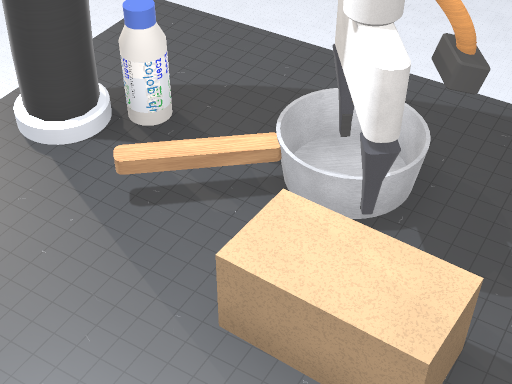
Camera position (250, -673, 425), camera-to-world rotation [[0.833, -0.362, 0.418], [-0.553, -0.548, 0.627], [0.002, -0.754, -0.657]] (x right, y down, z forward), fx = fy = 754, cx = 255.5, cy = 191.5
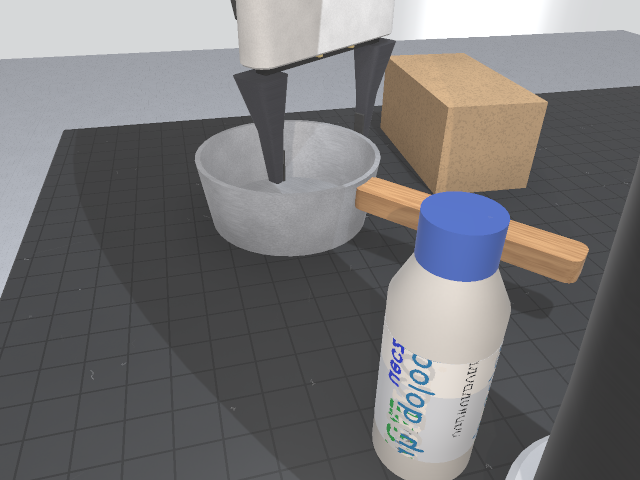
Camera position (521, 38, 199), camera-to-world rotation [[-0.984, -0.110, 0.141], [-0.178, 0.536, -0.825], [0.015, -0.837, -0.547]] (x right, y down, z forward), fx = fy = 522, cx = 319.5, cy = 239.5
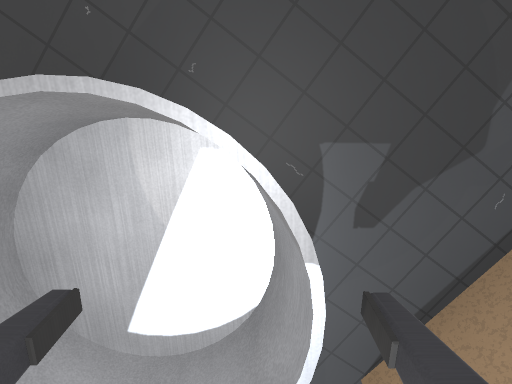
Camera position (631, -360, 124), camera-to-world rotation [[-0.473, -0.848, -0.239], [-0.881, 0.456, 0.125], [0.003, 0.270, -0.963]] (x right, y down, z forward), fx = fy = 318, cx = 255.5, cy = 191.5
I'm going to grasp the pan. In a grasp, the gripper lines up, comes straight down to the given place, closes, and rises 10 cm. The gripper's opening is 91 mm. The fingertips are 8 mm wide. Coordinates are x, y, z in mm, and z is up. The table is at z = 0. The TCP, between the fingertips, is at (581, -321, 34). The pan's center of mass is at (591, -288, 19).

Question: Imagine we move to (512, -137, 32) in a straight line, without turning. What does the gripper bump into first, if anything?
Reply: The pan
